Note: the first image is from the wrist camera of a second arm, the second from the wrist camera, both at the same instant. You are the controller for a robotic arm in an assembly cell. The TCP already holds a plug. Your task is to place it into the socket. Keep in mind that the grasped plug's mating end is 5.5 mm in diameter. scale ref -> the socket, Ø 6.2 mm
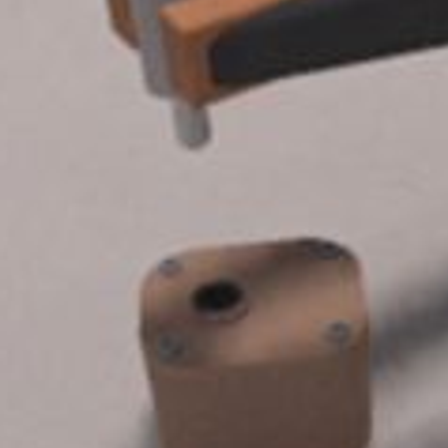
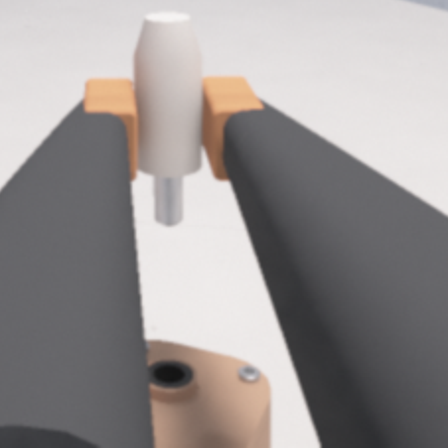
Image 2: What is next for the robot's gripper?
It's lined up and straight, so slide it straight in.

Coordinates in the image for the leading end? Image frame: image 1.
[194, 143]

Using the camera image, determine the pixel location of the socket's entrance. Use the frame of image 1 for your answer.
[218, 297]

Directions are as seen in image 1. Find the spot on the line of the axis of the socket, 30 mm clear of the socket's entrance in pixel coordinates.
[195, 145]

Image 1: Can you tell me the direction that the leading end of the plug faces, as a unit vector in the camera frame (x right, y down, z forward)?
[0.10, 0.67, 0.73]

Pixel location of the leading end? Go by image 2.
[168, 222]

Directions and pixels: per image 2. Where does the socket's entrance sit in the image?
[169, 374]

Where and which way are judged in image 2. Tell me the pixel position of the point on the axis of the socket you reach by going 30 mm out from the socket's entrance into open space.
[168, 223]

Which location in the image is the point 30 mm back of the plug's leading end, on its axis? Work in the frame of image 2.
[167, 64]

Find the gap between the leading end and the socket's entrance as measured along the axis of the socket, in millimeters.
30.3 mm

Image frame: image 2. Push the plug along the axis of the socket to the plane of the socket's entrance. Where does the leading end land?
[169, 374]

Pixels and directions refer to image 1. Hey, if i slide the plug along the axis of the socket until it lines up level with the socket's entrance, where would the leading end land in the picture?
[218, 297]
